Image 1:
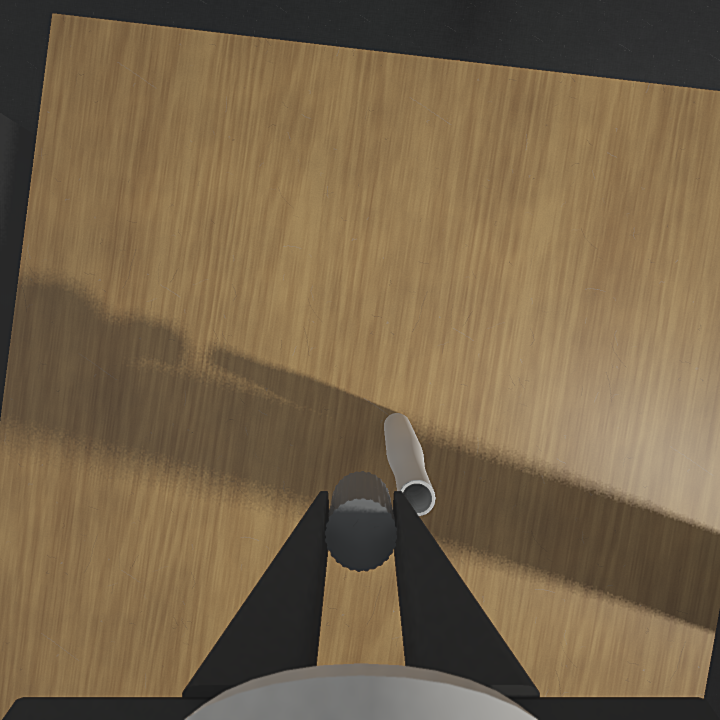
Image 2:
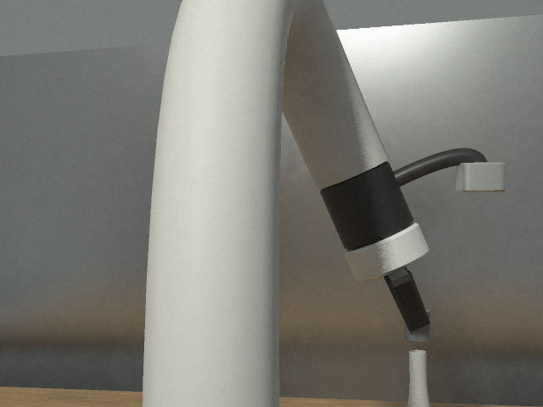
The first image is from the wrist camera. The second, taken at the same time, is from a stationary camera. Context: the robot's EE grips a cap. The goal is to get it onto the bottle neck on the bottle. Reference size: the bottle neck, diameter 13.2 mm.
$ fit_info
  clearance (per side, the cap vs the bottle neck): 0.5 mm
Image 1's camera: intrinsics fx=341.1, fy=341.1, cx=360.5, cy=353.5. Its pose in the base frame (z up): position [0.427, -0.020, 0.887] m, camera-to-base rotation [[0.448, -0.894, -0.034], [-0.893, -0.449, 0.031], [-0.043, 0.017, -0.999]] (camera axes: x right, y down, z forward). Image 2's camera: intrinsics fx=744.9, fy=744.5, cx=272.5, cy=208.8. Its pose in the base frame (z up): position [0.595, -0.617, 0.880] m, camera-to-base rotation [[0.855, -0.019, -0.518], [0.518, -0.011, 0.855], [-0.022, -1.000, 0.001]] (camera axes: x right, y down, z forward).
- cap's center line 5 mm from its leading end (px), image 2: (417, 332)
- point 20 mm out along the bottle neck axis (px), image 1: (425, 527)
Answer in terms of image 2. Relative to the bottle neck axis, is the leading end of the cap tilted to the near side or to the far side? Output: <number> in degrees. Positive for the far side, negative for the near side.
2
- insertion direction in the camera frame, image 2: [0.02, 1.00, 0.00]
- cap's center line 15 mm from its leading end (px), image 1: (361, 520)
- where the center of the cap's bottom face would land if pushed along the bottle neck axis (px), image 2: (417, 346)
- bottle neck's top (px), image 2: (417, 351)
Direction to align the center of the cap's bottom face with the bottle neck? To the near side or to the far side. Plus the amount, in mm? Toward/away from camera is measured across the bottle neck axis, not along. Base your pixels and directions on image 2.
20 mm to the near side
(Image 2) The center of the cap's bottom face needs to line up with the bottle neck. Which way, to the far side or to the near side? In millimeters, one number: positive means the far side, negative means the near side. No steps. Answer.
-20
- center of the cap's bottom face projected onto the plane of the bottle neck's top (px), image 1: (361, 492)
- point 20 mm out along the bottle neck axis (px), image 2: (417, 326)
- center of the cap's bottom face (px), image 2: (416, 338)
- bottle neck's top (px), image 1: (416, 498)
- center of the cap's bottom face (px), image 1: (361, 500)
